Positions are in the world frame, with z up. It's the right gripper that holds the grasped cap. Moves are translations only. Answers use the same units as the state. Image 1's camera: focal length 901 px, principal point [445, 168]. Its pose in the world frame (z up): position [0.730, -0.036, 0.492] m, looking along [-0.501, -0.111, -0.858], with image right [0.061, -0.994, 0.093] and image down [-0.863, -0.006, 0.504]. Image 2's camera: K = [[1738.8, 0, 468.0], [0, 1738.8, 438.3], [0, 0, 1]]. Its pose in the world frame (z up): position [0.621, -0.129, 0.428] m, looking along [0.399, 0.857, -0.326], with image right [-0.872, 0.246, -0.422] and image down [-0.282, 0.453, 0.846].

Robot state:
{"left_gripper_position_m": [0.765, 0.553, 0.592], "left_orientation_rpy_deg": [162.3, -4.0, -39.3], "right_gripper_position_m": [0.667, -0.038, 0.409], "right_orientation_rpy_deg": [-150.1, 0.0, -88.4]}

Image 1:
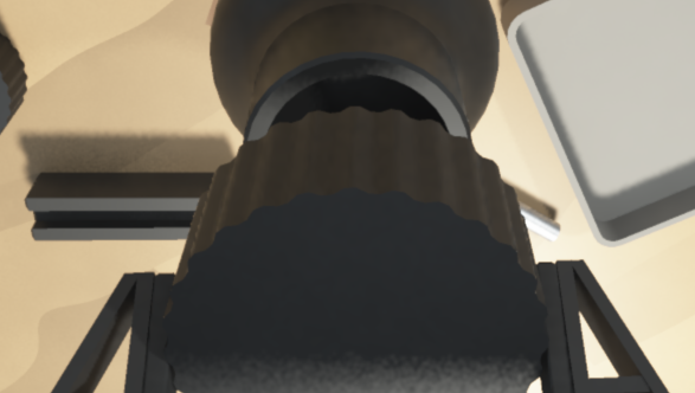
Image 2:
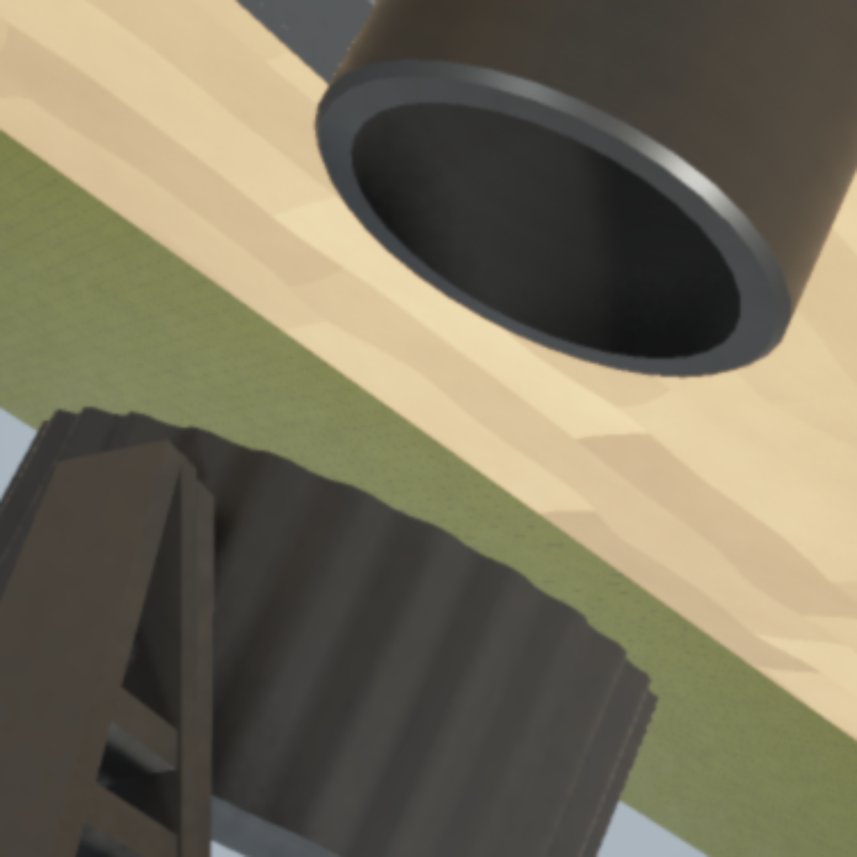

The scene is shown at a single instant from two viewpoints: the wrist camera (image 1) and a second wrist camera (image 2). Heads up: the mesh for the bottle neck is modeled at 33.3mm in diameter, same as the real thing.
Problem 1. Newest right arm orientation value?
[-150.1, 0.0, -88.4]
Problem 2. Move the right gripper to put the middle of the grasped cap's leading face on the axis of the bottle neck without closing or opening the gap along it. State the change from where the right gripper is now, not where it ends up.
[-0.001, 0.000, 0.000]
